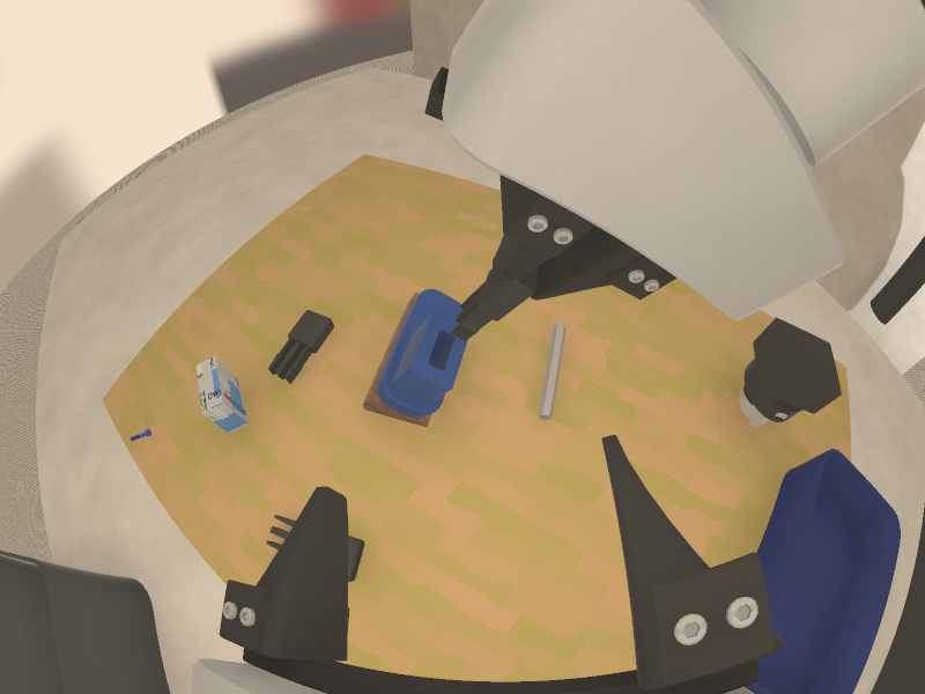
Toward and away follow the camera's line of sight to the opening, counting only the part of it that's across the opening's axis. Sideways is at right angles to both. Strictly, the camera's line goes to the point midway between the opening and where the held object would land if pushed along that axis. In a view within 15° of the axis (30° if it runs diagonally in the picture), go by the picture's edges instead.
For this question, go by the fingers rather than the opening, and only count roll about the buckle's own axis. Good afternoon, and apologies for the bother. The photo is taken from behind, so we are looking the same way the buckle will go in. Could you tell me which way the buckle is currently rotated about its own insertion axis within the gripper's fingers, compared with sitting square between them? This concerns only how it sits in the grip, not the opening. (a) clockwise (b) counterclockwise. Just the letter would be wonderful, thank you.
a
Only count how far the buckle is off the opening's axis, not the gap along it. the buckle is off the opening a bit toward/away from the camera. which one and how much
away, 9.7 mm
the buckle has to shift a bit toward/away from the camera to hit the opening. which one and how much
toward, 9.7 mm
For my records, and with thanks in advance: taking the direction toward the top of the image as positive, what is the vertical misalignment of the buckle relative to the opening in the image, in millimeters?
+3.2 mm
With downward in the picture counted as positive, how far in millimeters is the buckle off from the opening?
-3.2 mm
